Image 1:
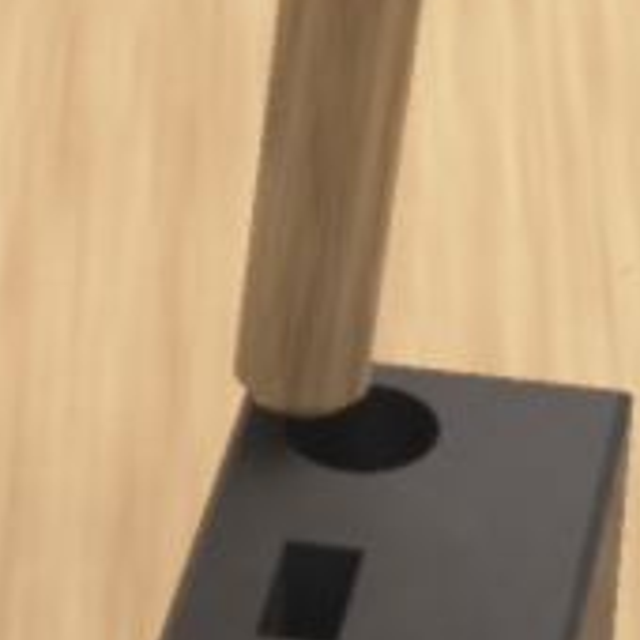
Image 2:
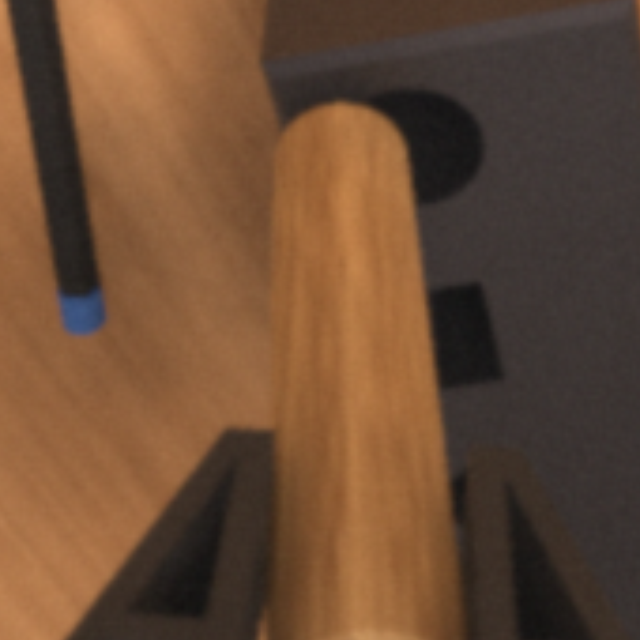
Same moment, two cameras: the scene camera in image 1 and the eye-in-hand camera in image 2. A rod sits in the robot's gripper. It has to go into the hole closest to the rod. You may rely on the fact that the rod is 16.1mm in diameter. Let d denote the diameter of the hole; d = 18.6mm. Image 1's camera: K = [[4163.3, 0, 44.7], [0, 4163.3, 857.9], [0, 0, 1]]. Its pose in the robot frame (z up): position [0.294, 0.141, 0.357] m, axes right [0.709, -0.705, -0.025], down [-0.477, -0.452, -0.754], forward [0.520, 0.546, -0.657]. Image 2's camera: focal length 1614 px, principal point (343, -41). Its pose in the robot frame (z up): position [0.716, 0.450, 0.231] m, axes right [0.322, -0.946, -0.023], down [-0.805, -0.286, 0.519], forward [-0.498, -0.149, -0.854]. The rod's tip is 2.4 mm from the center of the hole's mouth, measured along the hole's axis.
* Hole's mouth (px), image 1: (361, 427)
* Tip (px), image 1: (298, 390)
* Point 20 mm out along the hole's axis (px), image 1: (366, 284)
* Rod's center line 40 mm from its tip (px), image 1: (339, 79)
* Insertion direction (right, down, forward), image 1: [0.03, 0.75, 0.66]
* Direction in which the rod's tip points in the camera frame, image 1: [-0.08, 0.81, 0.58]
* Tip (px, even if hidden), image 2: (340, 154)
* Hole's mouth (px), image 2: (410, 148)
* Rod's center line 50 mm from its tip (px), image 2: (354, 423)
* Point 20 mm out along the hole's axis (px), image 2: (412, 258)
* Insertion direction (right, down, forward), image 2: [0.02, -0.52, 0.85]
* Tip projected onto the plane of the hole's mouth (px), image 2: (340, 142)
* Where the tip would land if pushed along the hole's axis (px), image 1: (298, 406)
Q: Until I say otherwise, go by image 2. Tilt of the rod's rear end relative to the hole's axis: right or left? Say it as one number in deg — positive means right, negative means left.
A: +3
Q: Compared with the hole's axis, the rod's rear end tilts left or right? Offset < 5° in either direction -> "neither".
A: neither
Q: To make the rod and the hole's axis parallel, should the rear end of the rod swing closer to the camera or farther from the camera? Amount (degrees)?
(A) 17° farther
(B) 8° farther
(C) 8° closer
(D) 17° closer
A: B
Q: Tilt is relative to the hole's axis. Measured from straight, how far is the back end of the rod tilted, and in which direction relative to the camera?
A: 8°, toward the camera
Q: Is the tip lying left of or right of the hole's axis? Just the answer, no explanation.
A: Left
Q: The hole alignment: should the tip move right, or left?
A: Right
